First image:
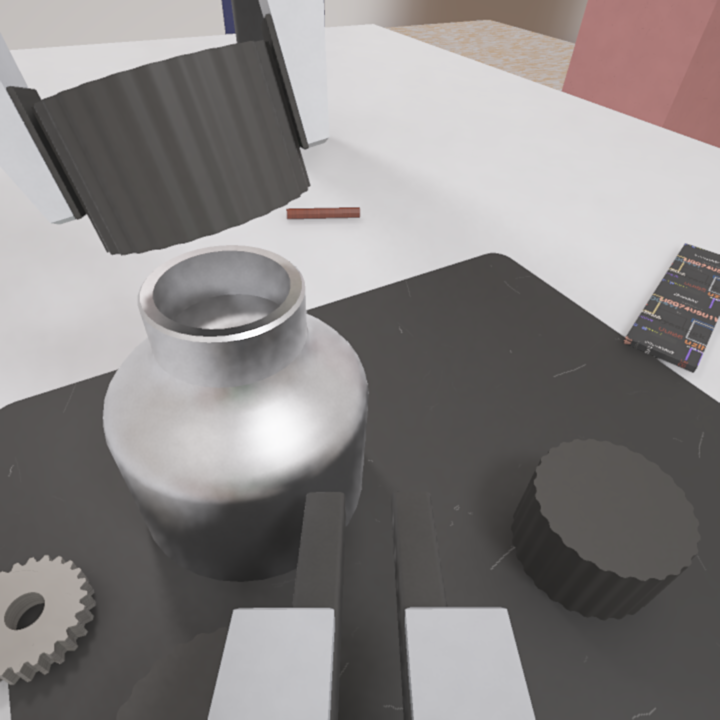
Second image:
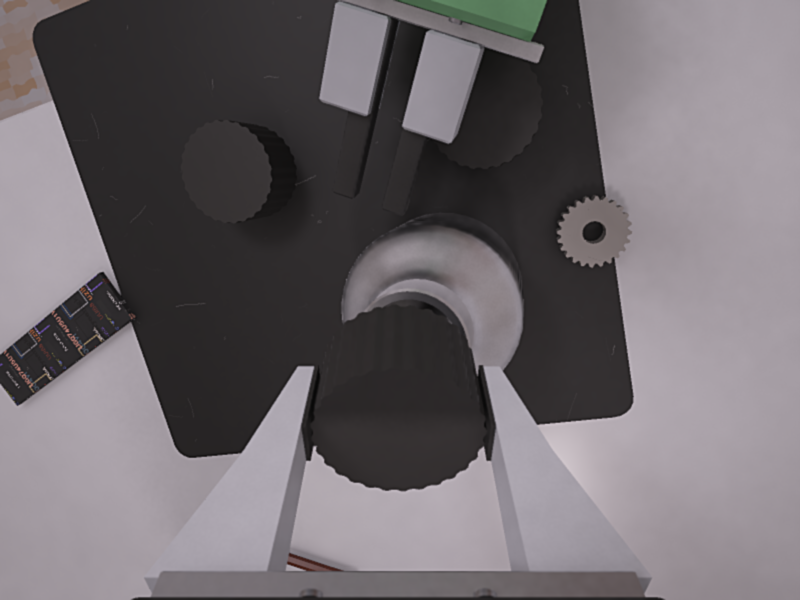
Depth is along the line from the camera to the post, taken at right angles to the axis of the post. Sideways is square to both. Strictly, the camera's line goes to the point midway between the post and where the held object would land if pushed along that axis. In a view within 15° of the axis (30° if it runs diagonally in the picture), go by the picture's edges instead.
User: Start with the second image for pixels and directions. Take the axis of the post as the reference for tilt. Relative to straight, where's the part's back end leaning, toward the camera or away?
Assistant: It's leaning away from the camera.
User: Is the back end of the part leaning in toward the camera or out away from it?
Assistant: away
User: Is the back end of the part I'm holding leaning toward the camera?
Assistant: No.
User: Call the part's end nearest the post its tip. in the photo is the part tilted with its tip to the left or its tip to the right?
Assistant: left
